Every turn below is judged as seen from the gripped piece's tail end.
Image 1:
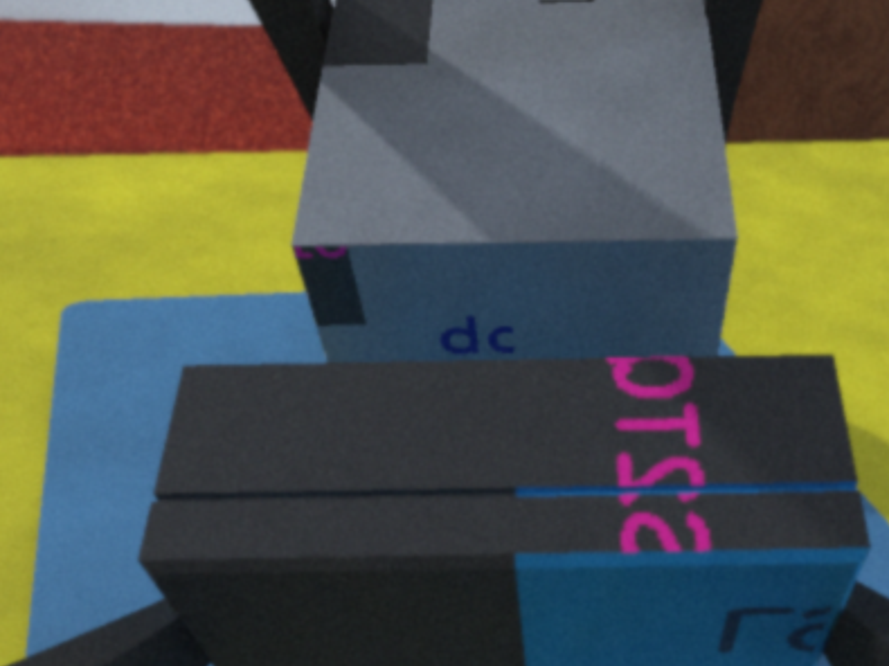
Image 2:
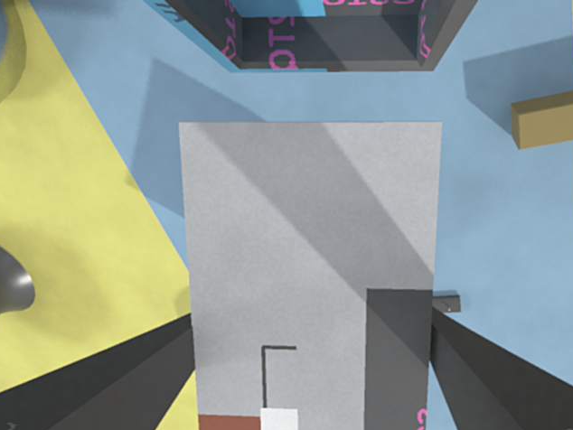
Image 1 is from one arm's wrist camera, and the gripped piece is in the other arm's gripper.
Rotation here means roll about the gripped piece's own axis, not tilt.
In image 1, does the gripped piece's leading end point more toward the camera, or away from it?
Toward
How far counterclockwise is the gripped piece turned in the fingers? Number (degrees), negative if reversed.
2.7
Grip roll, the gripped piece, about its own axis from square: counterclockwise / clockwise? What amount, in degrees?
2.7° counterclockwise
